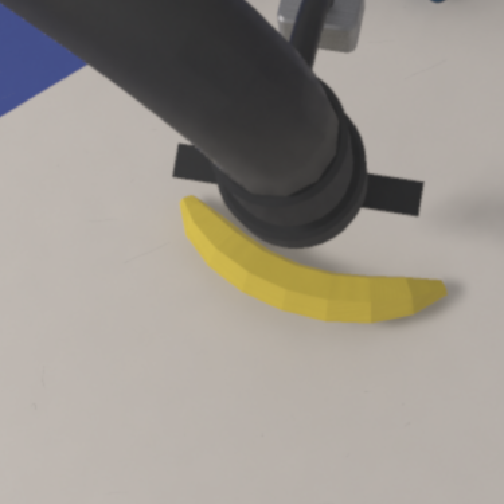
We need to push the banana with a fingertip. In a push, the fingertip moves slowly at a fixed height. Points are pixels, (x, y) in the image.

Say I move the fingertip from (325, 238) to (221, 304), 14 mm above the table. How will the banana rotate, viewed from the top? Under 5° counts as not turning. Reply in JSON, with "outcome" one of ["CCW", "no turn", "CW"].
{"outcome": "CCW"}
